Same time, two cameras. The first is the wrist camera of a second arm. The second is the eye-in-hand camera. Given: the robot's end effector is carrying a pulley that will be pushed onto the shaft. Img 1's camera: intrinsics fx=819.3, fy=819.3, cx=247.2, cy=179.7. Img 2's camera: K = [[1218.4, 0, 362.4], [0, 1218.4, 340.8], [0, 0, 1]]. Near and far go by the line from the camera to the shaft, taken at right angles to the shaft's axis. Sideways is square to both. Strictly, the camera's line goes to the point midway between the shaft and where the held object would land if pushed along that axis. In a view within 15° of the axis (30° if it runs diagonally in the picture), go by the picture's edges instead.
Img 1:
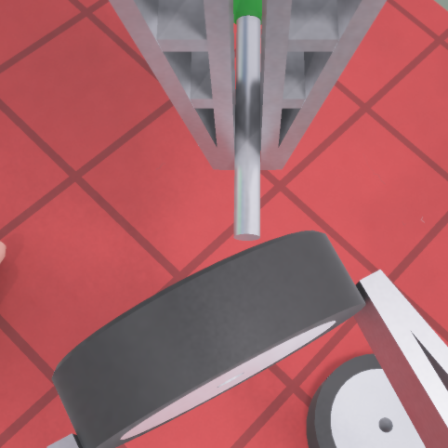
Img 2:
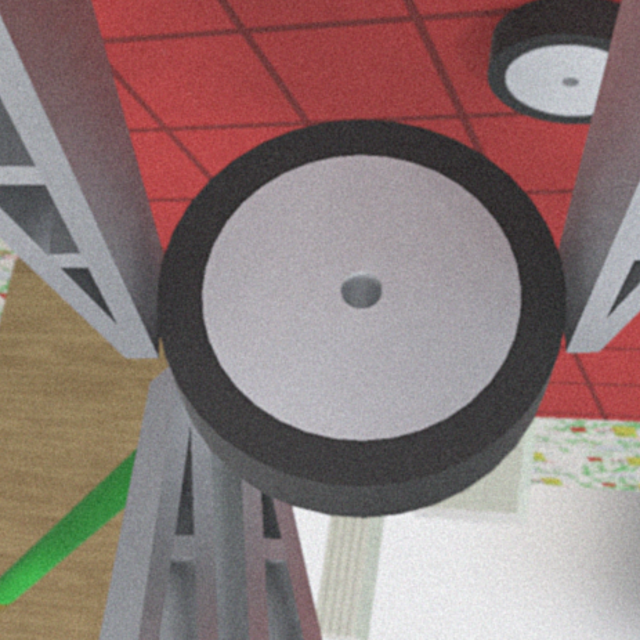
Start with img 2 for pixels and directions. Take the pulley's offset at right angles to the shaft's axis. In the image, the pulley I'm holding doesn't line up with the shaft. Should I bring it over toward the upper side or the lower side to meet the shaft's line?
upper

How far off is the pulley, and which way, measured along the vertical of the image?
5.8 mm toward the bottom

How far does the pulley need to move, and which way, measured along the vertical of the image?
5.8 mm toward the top

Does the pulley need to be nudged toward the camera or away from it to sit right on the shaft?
Toward it

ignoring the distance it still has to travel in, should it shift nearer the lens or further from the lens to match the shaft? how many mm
nearer the lens, 6.3 mm

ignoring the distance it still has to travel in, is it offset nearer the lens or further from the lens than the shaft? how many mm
further from the lens, 6.3 mm

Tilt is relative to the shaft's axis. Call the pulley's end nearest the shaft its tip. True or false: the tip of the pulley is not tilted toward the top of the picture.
True

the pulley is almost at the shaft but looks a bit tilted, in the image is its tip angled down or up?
its tip is angled down.

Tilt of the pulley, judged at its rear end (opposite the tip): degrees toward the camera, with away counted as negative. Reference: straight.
21°

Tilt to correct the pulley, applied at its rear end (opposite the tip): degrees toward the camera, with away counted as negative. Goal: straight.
-21°

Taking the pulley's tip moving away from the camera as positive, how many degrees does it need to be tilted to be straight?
-21°
